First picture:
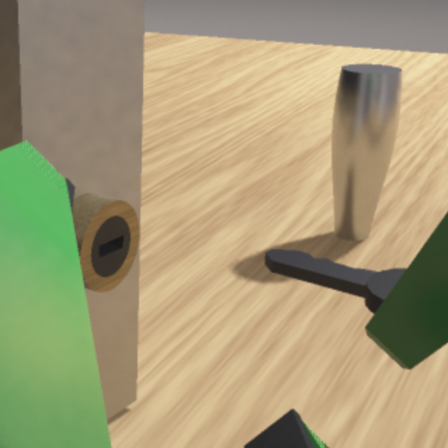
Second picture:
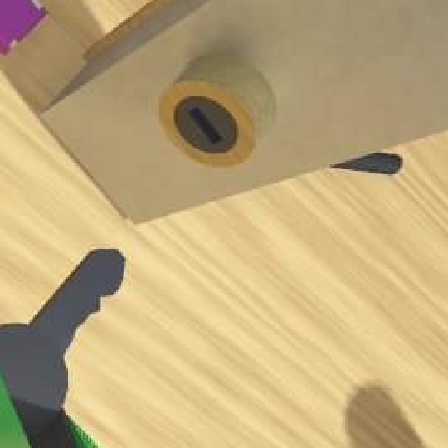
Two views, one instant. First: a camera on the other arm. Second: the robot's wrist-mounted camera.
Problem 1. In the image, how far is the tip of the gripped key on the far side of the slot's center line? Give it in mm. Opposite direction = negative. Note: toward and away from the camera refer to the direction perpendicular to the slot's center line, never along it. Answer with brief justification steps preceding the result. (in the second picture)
The second picture: tip at (117, 254), slot at (205, 125)
The first picture: tip at (268, 256), slot at (111, 246)
Let g be the gap along the axis, d the offset away from the second picture's camera, and s the offset to the right in the second picture
s ≈ 2.5 mm
In the second picture it looks 24.5 mm out along the axis: 0.76 g + 0.65 d - 0.01 s = 24.5
In the first picture it looks -6.5 mm across the axis (down is positive): 0.68 d - 0.73 s = -6.5
Solving: g = 38.1 mm, d = -6.9 mm
Final answer: -6.9

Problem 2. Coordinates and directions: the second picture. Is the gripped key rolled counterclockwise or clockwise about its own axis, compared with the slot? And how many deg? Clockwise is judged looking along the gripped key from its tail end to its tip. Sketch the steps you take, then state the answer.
Across its tip, its midline runs from (113, 249) to (122, 259)
Matched to the slot, that would run from (113, 249) to (122, 259)
So it's rolled about 0°
Final answer: 0 degrees

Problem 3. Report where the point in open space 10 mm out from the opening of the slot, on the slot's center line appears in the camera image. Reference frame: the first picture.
(147, 257)

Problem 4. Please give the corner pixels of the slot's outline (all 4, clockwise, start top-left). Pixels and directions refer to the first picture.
(98, 245), (123, 235), (122, 247), (98, 258)

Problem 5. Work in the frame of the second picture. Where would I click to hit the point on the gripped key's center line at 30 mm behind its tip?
(12, 382)

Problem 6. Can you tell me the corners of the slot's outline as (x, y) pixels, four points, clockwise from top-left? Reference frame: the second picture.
(186, 111), (197, 106), (223, 139), (212, 144)

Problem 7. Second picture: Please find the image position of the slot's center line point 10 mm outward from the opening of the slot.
(177, 159)

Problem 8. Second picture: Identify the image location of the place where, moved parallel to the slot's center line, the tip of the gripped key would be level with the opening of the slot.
(232, 112)

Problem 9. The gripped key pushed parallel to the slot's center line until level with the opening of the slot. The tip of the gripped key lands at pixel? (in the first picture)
(111, 215)

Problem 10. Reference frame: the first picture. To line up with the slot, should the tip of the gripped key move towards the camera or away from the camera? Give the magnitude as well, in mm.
Away, 3.2 mm

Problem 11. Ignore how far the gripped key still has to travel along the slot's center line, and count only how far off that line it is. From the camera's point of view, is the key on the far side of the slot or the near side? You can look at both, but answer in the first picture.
The near side
